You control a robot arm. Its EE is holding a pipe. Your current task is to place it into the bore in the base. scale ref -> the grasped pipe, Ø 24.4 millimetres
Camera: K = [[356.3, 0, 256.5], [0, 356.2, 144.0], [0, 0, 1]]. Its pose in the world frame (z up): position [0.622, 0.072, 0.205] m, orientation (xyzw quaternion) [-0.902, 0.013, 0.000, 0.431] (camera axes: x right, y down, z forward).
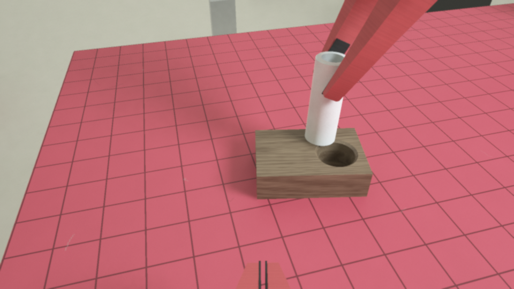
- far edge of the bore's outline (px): (337, 141)
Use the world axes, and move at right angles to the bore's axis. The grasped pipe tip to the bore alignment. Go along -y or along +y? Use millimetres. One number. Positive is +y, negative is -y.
-19.2
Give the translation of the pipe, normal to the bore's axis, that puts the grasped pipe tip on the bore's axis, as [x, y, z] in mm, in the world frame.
[10.0, -19.2, 0.0]
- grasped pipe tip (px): (319, 136)
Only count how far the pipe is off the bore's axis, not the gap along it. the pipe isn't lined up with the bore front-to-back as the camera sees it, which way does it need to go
forward, toward the camera
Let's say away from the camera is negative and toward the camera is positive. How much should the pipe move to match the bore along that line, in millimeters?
+15.9 mm
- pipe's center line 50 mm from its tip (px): (329, 81)
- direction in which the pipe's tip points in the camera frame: [-0.03, 0.81, 0.59]
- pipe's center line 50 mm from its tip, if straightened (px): (326, 83)
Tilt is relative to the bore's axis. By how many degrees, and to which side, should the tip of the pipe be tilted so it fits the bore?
2° to the right
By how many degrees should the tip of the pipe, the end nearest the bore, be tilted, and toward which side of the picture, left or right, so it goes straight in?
2° to the right
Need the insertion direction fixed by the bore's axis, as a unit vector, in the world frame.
[0.00, 0.00, -1.00]
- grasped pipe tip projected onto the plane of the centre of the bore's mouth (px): (319, 137)
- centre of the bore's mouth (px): (336, 152)
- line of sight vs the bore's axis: 51°
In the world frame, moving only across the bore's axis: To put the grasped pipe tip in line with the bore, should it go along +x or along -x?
+x
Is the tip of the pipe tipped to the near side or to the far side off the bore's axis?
near side
